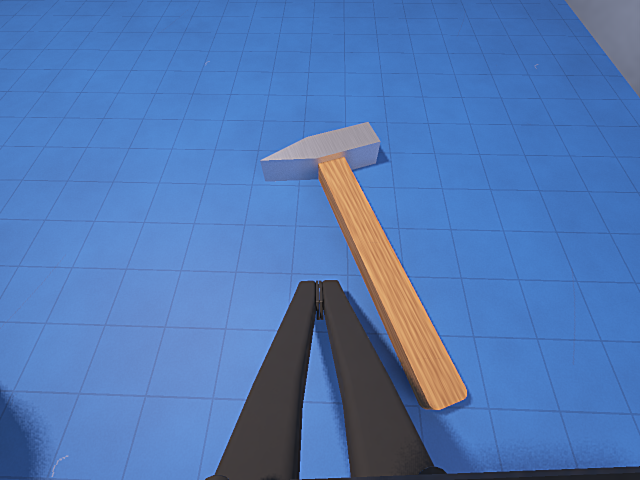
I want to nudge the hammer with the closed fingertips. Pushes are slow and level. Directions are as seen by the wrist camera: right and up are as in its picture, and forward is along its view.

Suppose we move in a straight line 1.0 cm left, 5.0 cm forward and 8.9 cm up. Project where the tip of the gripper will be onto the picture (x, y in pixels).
(304, 151)

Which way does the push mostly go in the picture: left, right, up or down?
up

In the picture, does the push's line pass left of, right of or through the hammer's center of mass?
Left of it

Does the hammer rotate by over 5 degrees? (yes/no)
yes

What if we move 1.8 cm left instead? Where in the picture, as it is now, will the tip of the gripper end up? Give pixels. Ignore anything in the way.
(284, 288)

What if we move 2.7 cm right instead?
(369, 288)
